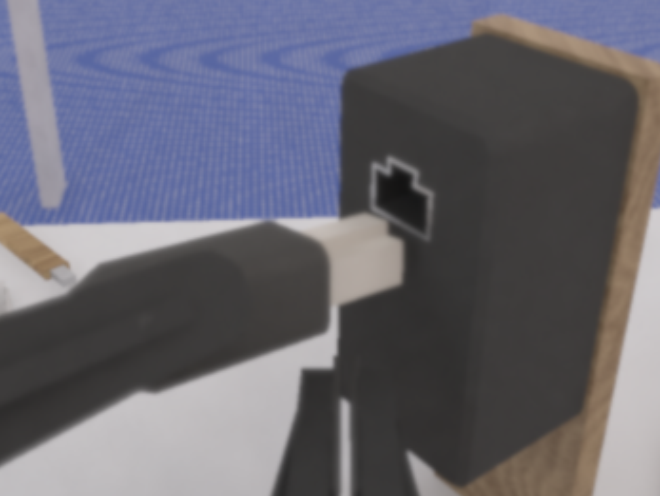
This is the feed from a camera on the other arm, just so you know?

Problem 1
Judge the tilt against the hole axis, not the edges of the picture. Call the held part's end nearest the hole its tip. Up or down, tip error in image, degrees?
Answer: Down 4°
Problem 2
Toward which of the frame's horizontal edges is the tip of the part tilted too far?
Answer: Toward the bottom edge
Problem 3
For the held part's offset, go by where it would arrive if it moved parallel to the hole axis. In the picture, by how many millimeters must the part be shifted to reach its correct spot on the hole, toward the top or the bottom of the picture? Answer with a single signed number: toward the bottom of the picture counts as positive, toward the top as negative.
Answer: -5.7 mm
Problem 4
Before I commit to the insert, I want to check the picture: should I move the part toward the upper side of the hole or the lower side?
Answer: Move it toward the upper side in the picture.
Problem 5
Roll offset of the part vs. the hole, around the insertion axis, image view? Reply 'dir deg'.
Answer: ccw 8
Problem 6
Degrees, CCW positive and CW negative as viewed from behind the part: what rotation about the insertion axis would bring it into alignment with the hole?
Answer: -8°
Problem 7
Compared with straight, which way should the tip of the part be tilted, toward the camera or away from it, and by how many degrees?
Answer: Toward the camera, 3°
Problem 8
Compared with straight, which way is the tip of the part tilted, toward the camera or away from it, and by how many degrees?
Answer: Away from the camera, 3°
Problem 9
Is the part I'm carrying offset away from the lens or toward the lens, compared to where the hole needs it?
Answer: It's offset away from the lens.
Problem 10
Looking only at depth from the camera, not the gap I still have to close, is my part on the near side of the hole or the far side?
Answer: It's on the far side.
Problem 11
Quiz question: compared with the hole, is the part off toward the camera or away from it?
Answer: Away from it
